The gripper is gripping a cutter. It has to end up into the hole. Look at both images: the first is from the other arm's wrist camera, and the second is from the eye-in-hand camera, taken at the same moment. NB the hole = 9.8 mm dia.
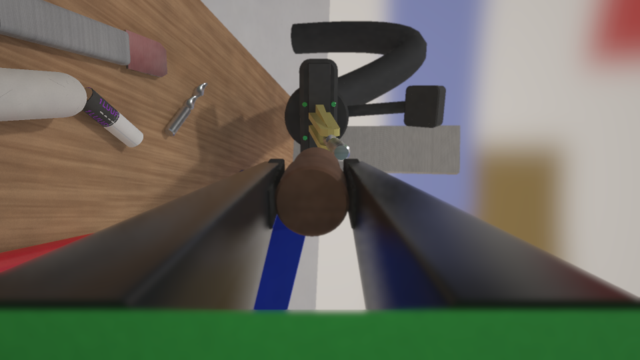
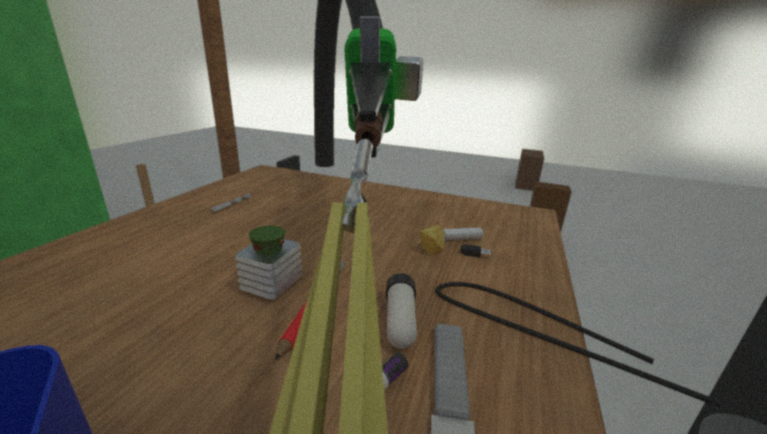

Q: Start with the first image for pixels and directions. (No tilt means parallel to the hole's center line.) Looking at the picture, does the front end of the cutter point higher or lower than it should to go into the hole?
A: higher
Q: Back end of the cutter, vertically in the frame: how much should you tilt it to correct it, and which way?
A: 4.0°, up
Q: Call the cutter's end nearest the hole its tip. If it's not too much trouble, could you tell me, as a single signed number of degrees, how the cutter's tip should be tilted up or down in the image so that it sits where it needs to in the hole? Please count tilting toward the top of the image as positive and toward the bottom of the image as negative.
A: -4.0°
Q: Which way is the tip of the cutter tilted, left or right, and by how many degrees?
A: Right, 5.0 degrees
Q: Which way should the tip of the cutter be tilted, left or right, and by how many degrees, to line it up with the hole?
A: Left, 5.0 degrees
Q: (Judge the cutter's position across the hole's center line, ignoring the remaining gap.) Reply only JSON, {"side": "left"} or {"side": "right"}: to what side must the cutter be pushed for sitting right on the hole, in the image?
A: {"side": "left"}
